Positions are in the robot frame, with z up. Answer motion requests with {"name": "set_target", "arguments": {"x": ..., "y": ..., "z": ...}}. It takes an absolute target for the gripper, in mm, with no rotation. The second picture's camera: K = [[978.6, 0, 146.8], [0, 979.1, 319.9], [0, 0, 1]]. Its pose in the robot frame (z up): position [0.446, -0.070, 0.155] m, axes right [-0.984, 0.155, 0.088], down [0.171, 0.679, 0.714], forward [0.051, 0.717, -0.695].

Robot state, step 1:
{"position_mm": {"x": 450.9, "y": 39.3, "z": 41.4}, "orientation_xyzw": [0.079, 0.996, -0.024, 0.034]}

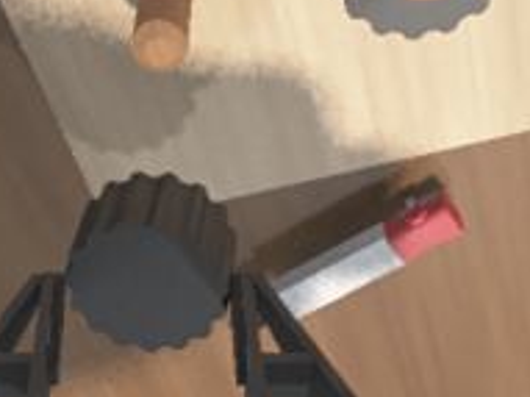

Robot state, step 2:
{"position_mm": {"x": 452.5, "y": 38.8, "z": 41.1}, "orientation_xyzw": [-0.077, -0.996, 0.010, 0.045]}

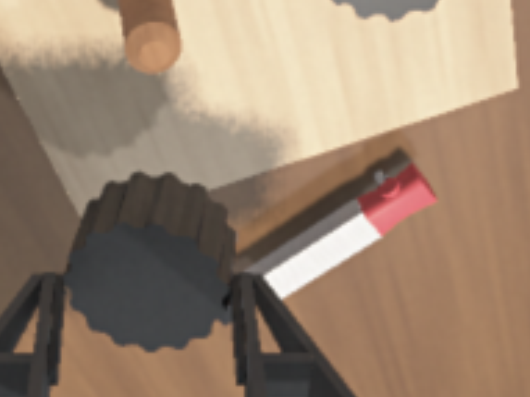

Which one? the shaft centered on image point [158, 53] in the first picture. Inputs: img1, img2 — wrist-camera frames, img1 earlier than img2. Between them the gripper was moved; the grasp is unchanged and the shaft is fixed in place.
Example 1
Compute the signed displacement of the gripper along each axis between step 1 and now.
{"x": 1.6, "y": -0.5, "z": -0.3}
